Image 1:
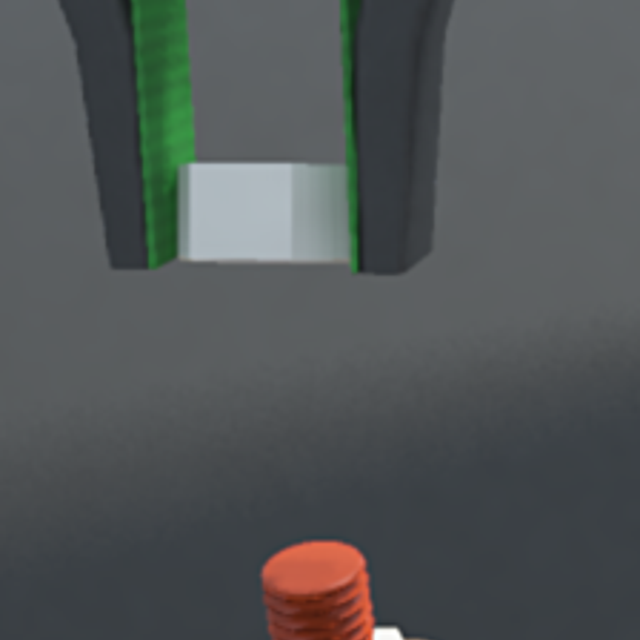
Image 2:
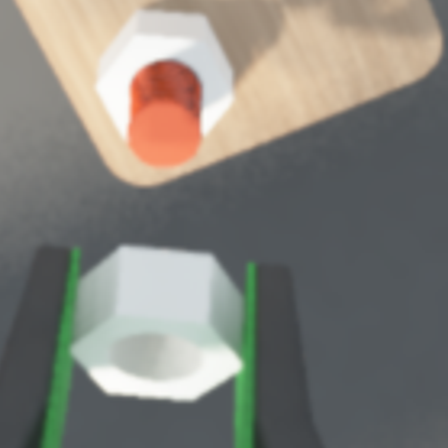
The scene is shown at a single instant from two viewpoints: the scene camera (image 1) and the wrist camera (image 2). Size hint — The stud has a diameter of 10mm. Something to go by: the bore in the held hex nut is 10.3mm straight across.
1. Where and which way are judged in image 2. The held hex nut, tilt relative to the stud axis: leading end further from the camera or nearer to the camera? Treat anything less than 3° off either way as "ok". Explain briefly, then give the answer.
If it were straight, the held hex nut would be seen about 36° from end-on
It's seen about 57° from end-on
Its rear end leans 57 - 36 = 21° further from the camera, so its leading end points nearer to the camera
Final answer: nearer
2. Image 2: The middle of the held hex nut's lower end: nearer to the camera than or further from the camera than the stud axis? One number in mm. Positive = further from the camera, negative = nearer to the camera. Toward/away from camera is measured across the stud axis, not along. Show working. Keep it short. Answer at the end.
Image 2: leading end at (160,290), stud at (164,136)
Image 1: leading end at (273,260), stud at (312,565)
Let g be the gap along the axis, d the offset away from image 2's camera, and s the offset to the right in image 2
s ≈ -0.1 mm
In image 2 it looks 16.7 mm out along the axis: 0.5 g + 0.87 d = 16.7
In image 1 it looks 27.5 mm out along the axis: 0.88 g + 0.45 d + 0.14 s = 27.5
Solving: g = 30.4 mm, d = 1.7 mm
Final answer: 1.7
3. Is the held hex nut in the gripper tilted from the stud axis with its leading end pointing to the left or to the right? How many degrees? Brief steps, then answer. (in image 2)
Leading end at (160,290)
10 mm back along its center line: (154,371)
If it were straight, that would be at (159,348)
The difference has a component of 4.5 px to the left
At about 9.71 px/mm, that's 4.5 / 9.71 = 0.5 mm
Its rear end leans asin(0.5 / 10) = 3° that way, so its leading end points to the right
Final answer: 3° right
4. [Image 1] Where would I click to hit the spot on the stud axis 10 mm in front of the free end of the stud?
(297,471)
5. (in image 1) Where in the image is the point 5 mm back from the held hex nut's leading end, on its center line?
(273,205)
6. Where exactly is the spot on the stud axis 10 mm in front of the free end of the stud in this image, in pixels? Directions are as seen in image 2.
(163,177)
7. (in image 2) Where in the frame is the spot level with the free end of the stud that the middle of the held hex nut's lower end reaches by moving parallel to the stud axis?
(163,149)
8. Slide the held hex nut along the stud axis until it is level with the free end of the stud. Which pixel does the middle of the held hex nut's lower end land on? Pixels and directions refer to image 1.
(317,555)
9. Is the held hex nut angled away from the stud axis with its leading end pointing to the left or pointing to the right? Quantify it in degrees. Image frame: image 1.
9° left
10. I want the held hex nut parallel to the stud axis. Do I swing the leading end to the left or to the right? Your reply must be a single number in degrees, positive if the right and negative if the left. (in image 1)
9
